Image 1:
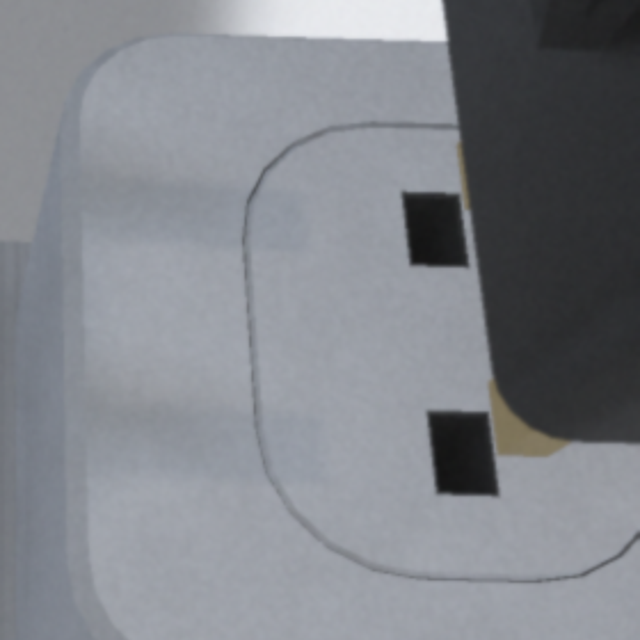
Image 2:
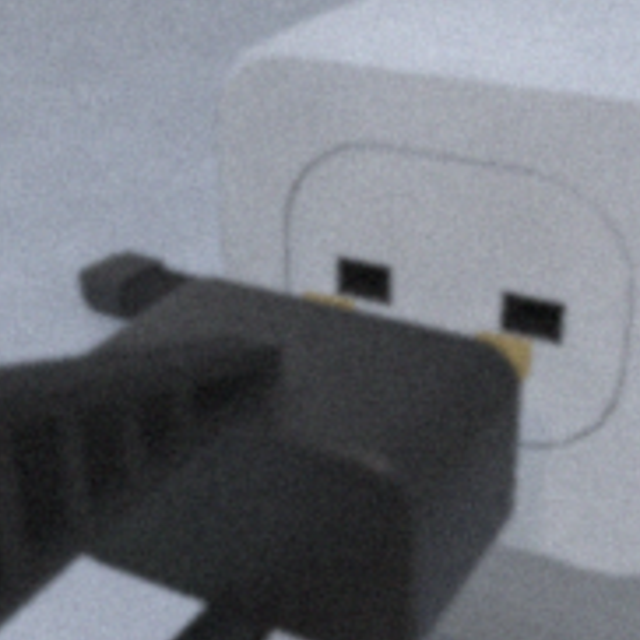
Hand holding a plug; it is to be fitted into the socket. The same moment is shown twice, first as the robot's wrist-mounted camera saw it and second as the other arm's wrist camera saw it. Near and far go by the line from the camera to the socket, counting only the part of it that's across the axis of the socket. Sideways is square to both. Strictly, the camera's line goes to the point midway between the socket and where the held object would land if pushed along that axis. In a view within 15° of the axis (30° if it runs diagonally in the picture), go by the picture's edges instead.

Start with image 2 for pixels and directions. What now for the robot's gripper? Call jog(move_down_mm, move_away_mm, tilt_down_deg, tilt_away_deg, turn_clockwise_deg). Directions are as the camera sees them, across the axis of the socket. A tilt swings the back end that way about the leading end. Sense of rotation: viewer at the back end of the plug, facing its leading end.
jog(-0.2, 0.2, 0, 0, 0)
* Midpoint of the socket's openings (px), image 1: (448,337)
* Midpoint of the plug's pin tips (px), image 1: (497,297)
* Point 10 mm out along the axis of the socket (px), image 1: (503,286)
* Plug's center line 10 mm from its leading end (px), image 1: (562,236)
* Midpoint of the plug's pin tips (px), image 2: (416,328)
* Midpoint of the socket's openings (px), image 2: (445,298)
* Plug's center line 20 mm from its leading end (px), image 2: (333,408)
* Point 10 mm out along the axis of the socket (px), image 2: (409,332)
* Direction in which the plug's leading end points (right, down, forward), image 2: [0.50, -0.41, 0.76]
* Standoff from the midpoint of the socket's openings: 8.7 mm
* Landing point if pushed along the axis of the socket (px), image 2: (447,299)
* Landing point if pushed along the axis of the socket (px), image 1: (449,340)
